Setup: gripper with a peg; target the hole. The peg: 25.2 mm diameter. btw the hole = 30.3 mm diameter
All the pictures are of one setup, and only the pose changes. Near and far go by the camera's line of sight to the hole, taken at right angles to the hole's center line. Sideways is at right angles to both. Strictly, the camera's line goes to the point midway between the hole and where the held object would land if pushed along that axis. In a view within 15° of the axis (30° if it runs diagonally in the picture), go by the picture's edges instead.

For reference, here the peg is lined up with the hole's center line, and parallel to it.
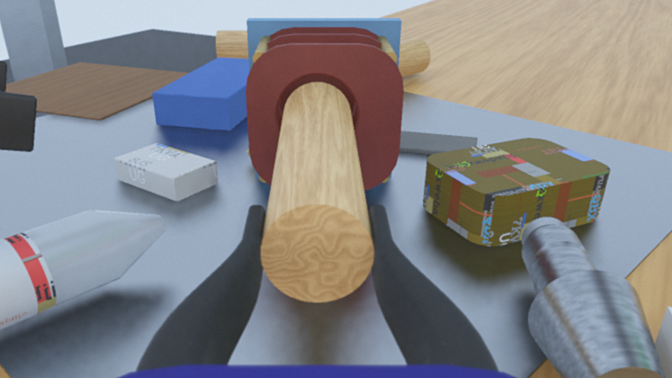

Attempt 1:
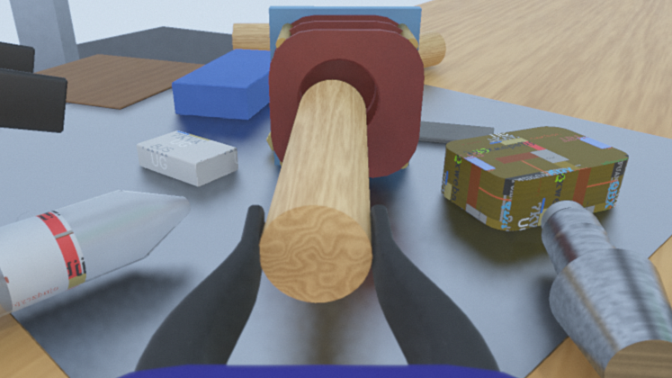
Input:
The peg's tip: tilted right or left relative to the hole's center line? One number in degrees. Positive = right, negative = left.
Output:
2
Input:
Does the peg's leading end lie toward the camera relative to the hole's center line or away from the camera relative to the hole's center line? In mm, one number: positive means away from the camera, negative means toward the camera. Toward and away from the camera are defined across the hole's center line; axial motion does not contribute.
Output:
2.8
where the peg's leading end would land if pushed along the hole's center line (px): [332, 109]
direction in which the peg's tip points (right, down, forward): [0.06, -0.50, 0.87]

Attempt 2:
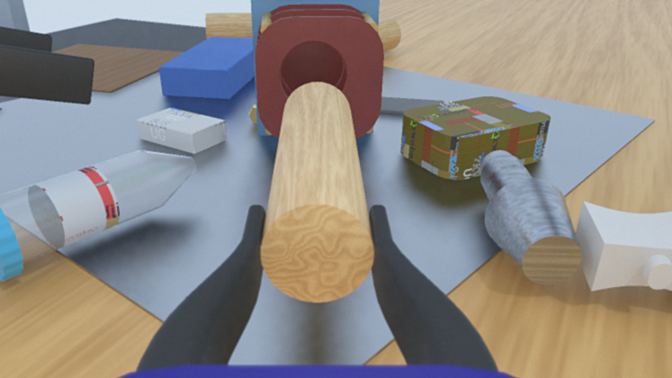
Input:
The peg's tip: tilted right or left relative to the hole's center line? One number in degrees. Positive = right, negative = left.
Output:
3
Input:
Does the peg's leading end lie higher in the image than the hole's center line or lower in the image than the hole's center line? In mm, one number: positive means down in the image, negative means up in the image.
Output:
0.0
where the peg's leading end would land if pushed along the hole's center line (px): [310, 76]
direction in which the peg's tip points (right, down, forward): [0.00, -0.49, 0.87]

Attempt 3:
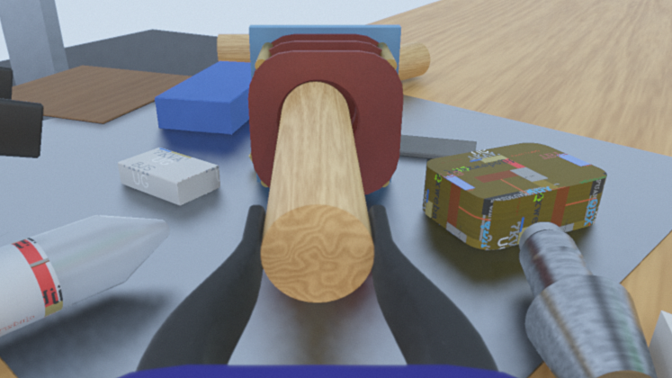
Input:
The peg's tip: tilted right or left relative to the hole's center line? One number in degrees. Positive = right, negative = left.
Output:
0
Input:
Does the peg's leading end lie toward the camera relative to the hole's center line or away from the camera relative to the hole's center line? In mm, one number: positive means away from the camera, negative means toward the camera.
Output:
-3.0
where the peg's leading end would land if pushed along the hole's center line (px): [315, 113]
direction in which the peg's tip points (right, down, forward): [-0.01, -0.49, 0.87]

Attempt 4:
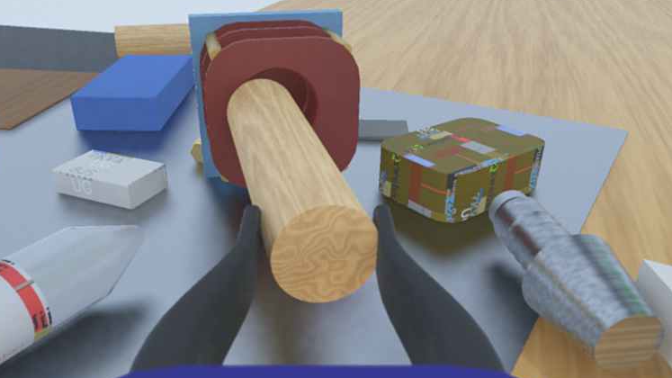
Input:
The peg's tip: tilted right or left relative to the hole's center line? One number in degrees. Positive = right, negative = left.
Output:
0
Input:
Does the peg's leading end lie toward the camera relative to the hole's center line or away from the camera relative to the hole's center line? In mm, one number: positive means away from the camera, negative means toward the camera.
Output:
-2.7
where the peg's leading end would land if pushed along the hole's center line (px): [260, 111]
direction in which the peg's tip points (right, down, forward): [-0.22, -0.49, 0.84]

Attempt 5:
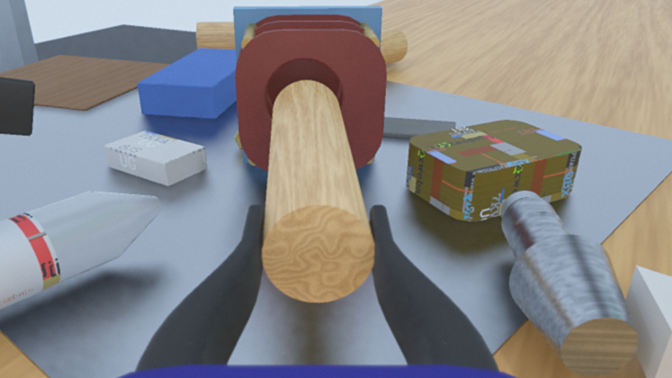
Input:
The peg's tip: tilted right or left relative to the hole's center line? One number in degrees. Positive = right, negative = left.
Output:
0
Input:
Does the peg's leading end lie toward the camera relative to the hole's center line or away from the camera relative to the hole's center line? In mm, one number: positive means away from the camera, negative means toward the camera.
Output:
2.1
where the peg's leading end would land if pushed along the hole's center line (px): [305, 104]
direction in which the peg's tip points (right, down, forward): [-0.04, -0.49, 0.87]

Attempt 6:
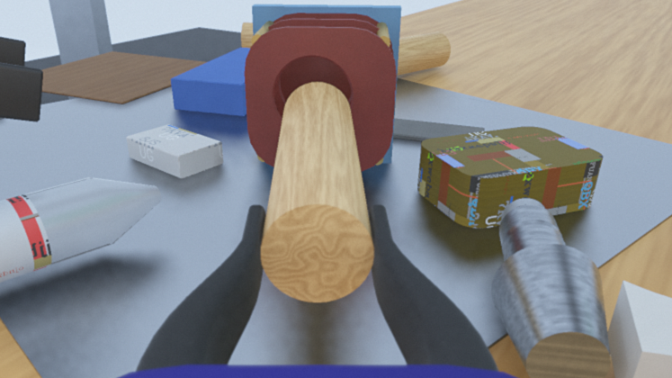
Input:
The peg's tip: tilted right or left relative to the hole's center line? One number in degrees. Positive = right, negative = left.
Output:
-4
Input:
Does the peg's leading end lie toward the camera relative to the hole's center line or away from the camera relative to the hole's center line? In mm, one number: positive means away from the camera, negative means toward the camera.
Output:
3.0
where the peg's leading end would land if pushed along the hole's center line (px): [319, 107]
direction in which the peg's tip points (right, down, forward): [0.00, -0.49, 0.87]

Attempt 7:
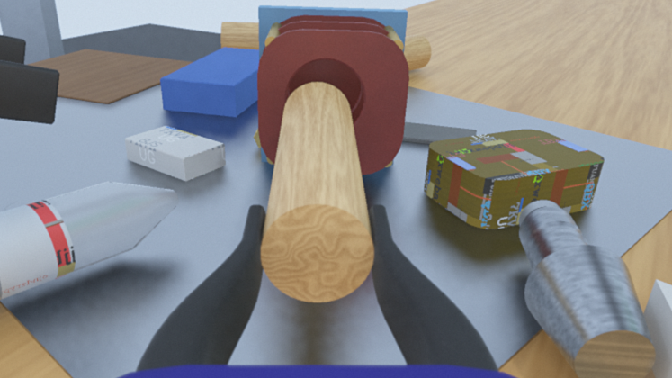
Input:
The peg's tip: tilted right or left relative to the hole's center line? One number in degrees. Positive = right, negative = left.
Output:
0
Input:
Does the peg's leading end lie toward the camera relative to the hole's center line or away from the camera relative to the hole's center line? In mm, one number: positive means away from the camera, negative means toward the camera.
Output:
2.7
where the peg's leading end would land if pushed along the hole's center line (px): [317, 107]
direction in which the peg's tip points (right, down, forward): [0.00, -0.49, 0.87]
